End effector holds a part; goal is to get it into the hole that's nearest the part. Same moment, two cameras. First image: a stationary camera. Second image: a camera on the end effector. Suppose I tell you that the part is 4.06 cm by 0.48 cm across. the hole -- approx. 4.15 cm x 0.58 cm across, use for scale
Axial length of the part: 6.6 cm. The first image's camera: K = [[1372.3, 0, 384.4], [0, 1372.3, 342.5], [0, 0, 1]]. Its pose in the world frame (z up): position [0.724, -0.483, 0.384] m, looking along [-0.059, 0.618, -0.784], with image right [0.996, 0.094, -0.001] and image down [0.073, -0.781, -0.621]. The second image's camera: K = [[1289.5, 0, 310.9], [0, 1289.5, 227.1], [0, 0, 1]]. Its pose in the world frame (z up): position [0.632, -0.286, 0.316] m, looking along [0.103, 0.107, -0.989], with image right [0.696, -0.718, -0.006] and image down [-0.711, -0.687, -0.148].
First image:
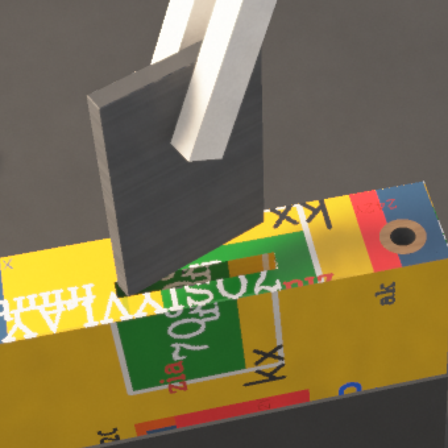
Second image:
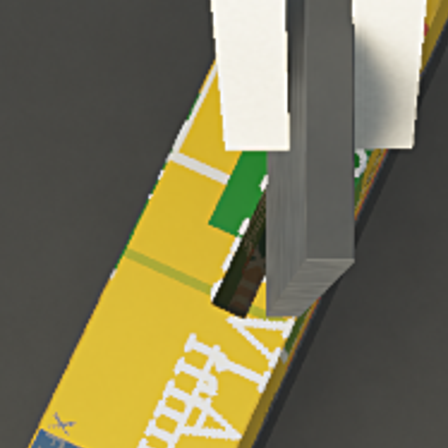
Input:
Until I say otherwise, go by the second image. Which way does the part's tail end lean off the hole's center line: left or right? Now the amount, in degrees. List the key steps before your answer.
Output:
Tip at (282, 180)
50 mm back along its center line: (314, 95)
If it were straight, that would be at (270, 96)
The difference has a component of 44.3 px right
At about 9.11 px/mm, that's 44.3 / 9.11 = 4.9 mm
Its tail end leans asin(4.9 / 50) = 6° that way, so its tip points left
Answer: Right, 6°
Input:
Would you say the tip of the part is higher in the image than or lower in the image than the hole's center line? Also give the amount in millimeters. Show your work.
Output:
Tip at (282, 180), hole at (284, 190)
Gap along the axis ≈ 8.4 mm
Pushed straight in, it lands at (284, 190)
Its miss has a component of 0.2 px down in the image
Scale that way ≈ 6.37 px/mm
Offset = 0.2 / 6.37 = 0.0 mm
Answer: 0.0 mm
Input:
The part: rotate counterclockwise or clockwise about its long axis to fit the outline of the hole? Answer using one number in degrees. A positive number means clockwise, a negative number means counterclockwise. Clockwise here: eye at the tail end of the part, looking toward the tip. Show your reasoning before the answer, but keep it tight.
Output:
Across its tip, its midline runs from (266, 180) to (299, 180)
Matched to the hole, that would run from (267, 173) to (297, 187)
So it's rolled about 24° counterclockwise
Answer: 24
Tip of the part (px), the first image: (192, 253)
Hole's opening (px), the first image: (196, 275)
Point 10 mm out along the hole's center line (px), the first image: (192, 248)
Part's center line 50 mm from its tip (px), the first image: (180, 113)
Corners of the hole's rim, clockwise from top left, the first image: (113, 281), (274, 252), (278, 268), (116, 298)
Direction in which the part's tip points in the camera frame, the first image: [-0.06, 0.56, 0.83]
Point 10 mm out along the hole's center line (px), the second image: (282, 178)
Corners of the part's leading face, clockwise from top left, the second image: (267, 47), (299, 48), (298, 317), (265, 317)
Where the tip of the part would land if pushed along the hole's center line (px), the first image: (196, 275)
